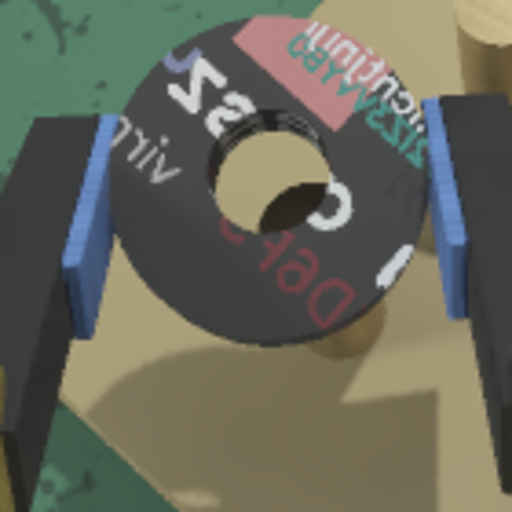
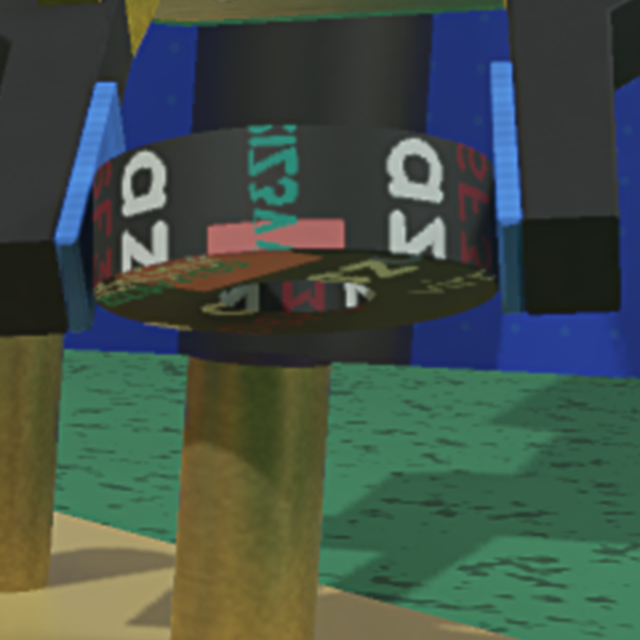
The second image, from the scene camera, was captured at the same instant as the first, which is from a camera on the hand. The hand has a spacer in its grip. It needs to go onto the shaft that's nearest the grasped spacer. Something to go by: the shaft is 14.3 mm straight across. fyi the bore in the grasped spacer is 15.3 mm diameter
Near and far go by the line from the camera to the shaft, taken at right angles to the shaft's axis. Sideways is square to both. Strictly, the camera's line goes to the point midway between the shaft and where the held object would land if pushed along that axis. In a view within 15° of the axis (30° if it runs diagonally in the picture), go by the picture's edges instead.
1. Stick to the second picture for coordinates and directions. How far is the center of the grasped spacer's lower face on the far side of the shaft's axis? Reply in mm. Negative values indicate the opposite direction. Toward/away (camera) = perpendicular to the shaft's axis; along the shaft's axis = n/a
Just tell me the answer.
-4
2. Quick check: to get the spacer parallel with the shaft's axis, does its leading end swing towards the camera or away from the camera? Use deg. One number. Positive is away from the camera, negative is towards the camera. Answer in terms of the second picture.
16
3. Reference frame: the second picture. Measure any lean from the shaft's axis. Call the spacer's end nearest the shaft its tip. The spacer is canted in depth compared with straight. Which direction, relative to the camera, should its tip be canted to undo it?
Away from the camera
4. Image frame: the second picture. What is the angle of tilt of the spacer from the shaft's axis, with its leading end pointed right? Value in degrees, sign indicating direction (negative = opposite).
5
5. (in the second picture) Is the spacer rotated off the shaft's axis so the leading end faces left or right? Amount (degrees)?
5 degrees right
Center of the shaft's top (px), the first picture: [309, 231]
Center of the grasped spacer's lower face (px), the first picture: [274, 188]
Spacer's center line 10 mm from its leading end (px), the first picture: [269, 173]
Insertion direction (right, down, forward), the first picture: [0.14, 0.60, 0.79]
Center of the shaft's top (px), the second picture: [260, 359]
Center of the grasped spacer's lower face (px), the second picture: [296, 296]
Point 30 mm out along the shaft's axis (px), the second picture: [279, 57]
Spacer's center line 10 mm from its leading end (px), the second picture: [294, 197]
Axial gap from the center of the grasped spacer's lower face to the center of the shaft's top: 7 mm
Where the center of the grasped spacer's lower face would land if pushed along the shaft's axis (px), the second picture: [292, 364]
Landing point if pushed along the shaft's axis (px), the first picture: [283, 209]
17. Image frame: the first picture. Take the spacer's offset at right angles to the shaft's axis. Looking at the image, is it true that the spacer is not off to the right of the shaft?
Yes
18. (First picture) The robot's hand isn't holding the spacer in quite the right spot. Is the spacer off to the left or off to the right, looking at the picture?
It's off to the left.
